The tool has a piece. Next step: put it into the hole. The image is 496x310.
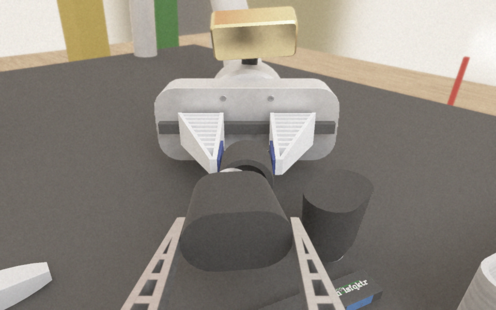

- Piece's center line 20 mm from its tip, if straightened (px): (229, 207)
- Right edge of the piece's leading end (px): (250, 184)
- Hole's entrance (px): (246, 183)
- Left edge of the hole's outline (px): (224, 182)

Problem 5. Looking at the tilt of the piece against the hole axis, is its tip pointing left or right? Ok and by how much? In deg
Left, 6 degrees
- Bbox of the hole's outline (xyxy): [224, 165, 267, 201]
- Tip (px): (231, 184)
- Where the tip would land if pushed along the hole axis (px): (231, 182)
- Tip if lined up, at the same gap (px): (245, 186)
